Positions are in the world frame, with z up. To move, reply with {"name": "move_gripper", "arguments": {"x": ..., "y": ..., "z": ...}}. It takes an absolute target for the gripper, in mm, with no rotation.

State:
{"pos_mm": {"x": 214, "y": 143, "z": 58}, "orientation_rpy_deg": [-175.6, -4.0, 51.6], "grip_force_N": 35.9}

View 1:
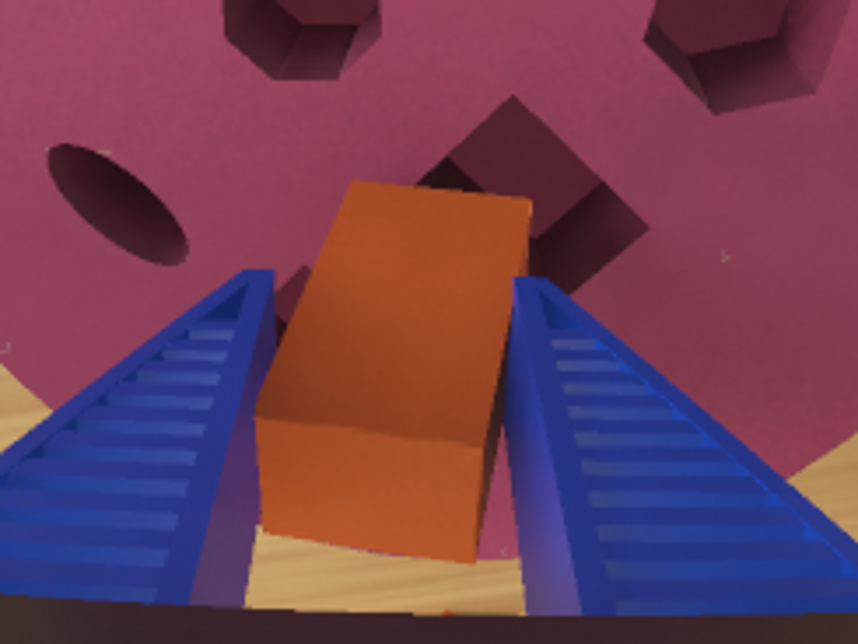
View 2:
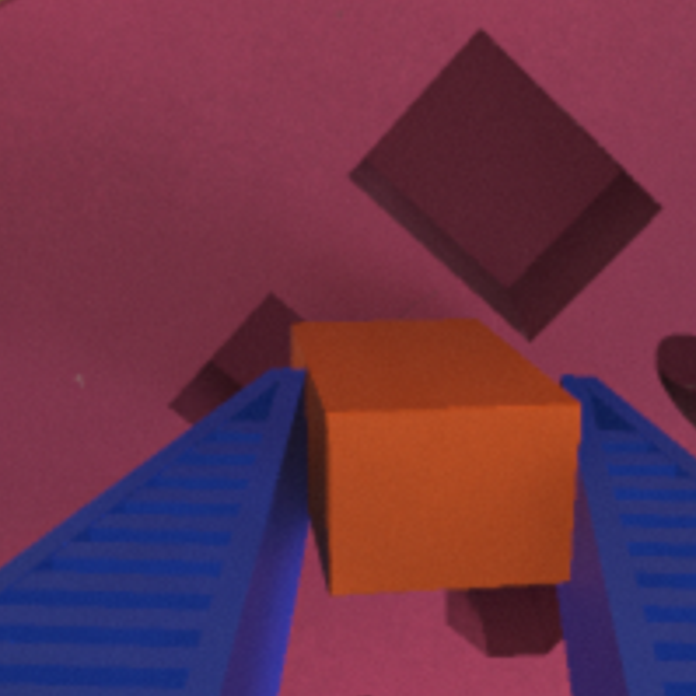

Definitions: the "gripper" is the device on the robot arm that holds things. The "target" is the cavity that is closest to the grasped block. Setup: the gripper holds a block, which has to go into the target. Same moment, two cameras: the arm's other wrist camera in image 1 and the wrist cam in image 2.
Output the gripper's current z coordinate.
58 mm
